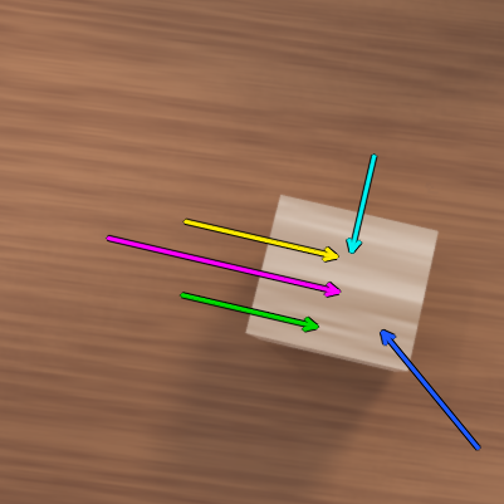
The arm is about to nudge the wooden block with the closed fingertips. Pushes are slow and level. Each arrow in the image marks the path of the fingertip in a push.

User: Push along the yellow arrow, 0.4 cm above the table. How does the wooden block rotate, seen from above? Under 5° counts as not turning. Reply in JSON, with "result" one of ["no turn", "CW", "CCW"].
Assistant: {"result": "CW"}
